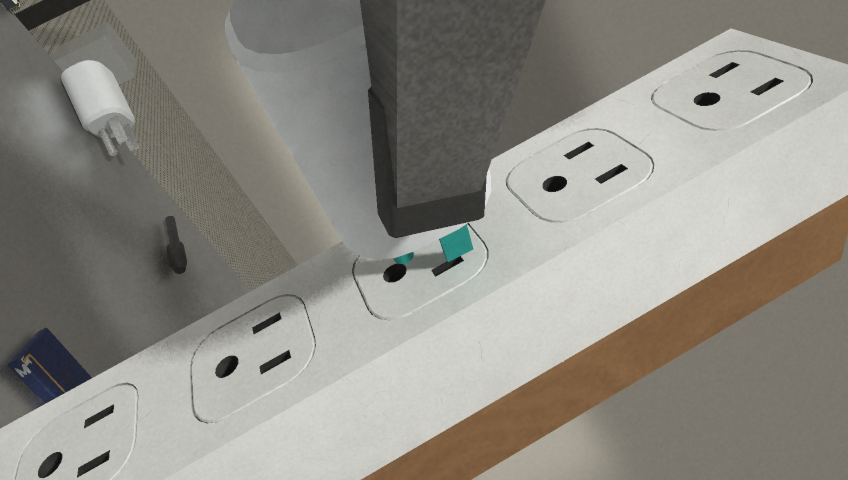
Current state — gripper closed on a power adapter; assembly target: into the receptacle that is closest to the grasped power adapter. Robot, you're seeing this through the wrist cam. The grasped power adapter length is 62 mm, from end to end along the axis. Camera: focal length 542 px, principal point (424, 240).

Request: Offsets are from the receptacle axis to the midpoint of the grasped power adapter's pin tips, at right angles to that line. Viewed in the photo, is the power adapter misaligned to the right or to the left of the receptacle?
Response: Right

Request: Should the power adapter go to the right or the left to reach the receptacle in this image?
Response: The left

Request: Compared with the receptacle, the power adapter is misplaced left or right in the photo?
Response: Right

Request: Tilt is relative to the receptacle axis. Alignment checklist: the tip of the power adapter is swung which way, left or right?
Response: left

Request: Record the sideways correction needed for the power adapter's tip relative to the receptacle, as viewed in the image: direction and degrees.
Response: Right, 3°

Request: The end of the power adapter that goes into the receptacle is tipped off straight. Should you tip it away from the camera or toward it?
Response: toward

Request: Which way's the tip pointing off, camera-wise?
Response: Away from the camera.
